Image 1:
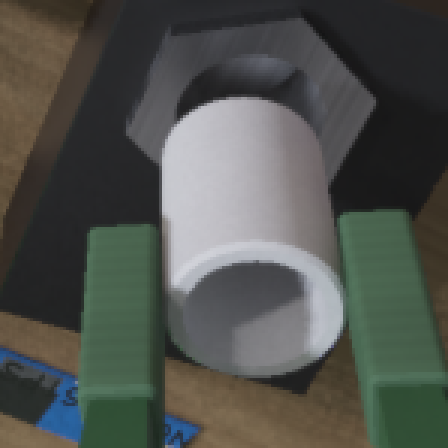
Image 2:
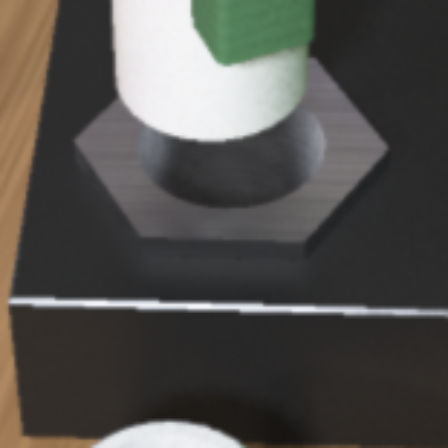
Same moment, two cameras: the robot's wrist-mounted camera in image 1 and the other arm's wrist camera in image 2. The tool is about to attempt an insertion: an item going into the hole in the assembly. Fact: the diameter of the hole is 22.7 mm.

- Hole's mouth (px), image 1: [250, 118]
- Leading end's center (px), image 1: [241, 162]
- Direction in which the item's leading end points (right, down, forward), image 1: [0.06, -0.48, 0.88]
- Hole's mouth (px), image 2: [230, 144]
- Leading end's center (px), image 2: [212, 74]
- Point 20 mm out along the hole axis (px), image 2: [227, 15]
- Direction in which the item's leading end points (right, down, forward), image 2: [0.01, 0.71, 0.71]
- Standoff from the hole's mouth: 13.9 mm
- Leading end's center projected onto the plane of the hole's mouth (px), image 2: [214, 162]
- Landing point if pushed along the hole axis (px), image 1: [233, 102]
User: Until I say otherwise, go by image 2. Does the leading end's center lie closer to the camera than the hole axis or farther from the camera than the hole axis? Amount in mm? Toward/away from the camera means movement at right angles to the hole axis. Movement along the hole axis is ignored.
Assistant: 3.2 mm closer
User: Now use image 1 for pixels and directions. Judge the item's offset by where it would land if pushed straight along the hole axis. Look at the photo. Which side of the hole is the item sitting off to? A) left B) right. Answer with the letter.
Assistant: A
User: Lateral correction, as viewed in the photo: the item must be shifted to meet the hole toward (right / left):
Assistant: Right
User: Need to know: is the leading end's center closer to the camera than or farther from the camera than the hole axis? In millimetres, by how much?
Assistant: 3.2 mm closer
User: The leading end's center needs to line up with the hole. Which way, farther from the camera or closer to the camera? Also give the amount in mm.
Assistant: 3.2 mm farther
